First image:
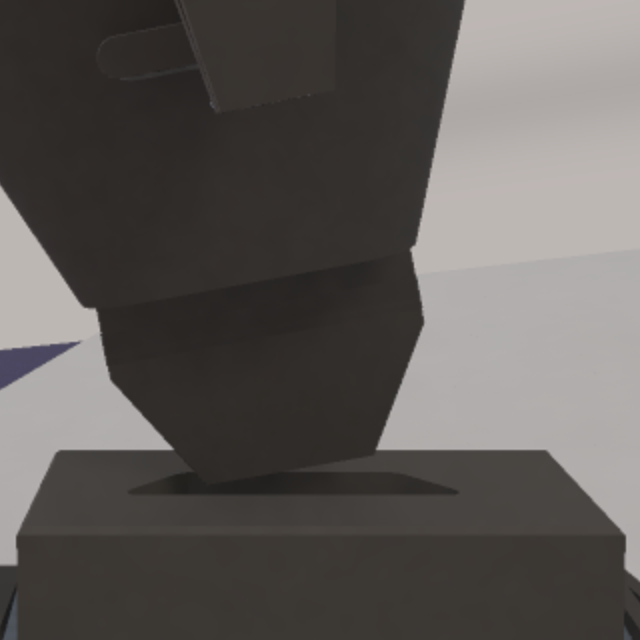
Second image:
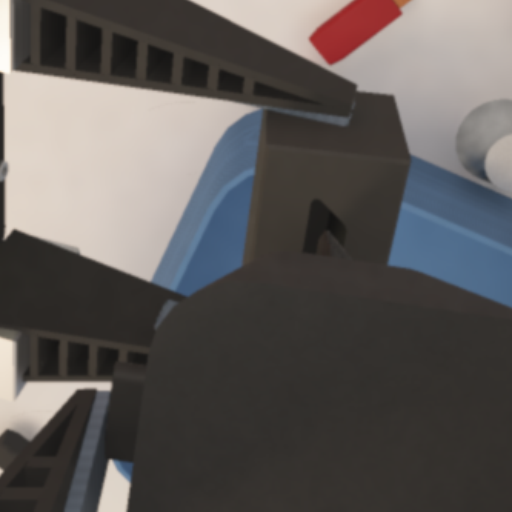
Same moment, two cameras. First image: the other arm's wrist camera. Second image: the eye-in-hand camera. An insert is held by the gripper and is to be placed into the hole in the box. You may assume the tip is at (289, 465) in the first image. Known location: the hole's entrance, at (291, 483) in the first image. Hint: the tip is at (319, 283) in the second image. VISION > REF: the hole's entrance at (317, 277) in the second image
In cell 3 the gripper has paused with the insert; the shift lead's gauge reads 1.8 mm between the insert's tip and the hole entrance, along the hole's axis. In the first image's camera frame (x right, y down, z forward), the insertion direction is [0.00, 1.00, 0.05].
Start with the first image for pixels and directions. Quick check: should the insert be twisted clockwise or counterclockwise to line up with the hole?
counterclockwise
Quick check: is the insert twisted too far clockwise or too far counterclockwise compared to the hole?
clockwise
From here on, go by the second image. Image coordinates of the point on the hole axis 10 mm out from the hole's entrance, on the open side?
(320, 316)
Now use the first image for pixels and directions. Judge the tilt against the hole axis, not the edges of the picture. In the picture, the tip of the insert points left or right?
right
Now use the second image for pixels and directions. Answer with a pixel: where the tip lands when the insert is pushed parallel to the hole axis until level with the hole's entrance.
(319, 276)
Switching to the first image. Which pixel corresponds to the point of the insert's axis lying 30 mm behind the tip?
(233, 175)
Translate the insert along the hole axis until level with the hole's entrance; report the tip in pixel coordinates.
(289, 482)
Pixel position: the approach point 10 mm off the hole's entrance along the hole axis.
(291, 385)
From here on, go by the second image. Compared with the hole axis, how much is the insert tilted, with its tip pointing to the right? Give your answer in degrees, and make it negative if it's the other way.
-2
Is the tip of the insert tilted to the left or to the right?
The tip is tilted to the left.
